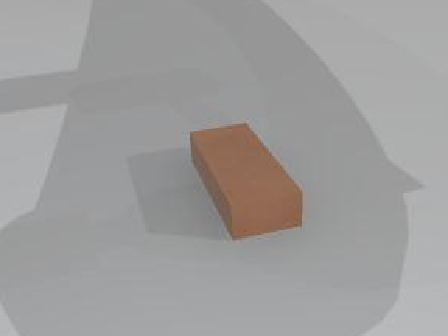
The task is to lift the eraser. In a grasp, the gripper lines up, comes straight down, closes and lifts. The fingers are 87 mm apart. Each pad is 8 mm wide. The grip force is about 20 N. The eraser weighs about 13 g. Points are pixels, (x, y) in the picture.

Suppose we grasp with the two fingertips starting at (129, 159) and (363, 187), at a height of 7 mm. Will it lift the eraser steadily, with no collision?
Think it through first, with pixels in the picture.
Way in: clear.
The fingers overlap it by 6 mm from their tips.
Width at the pads: 33 mm
Once gripped, the pads press on it about 15° from head-on.
Weight: about 13 g
Center of mass: (240, 174), 1 mm horizontally from the middle of where it's gripped
The pads can hold that.
Answer: Yes.
